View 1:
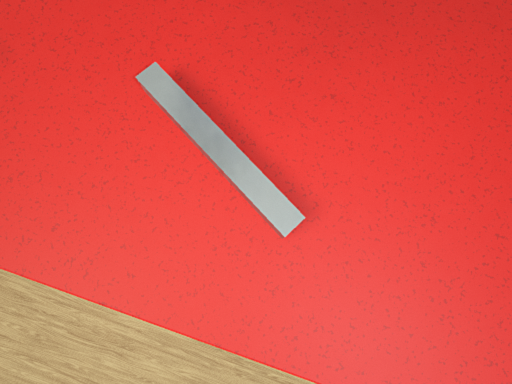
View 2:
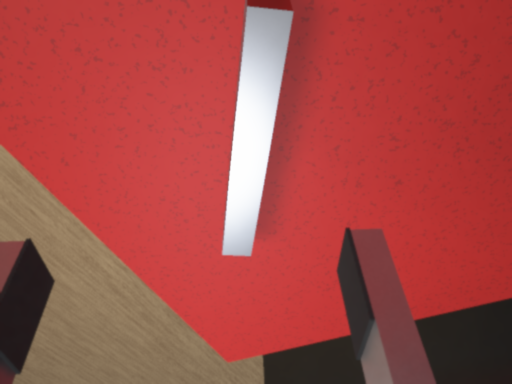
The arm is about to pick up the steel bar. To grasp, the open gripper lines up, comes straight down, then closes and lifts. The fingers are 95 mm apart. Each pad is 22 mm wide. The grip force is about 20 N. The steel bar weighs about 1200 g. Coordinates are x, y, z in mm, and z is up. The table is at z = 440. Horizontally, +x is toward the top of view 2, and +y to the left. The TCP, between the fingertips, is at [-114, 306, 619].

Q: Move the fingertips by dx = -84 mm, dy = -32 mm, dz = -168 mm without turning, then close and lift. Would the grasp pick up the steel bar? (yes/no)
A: yes

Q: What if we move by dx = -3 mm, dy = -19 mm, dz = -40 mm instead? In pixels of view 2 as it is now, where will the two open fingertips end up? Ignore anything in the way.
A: [128, 182] and [367, 174]

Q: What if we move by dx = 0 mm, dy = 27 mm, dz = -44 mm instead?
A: [10, 173] and [252, 165]

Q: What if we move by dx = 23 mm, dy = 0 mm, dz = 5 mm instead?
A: [9, 222] and [355, 210]
